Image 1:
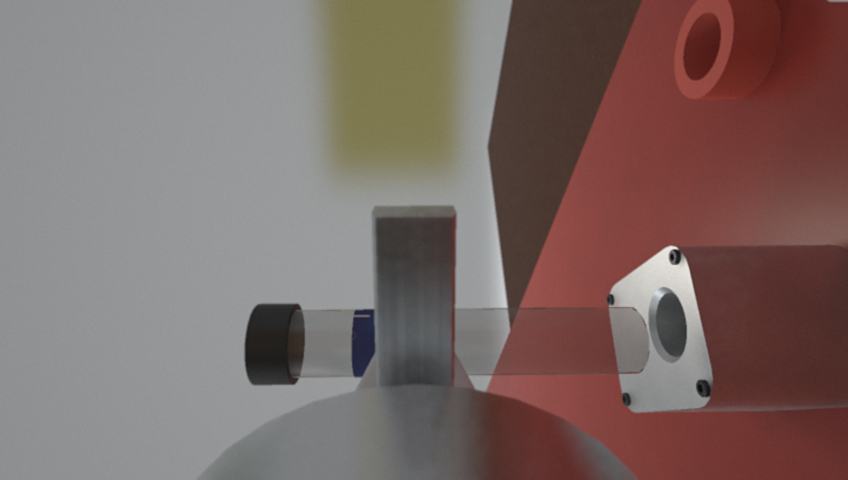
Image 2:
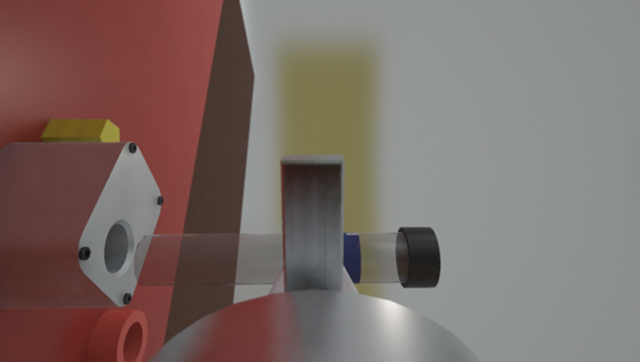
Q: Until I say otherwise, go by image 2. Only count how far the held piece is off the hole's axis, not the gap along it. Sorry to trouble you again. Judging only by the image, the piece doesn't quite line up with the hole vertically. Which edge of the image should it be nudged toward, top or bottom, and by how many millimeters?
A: Top, 5.3 mm
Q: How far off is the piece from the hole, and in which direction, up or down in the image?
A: 5.3 mm down
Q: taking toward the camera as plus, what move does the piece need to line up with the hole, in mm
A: -11.1 mm
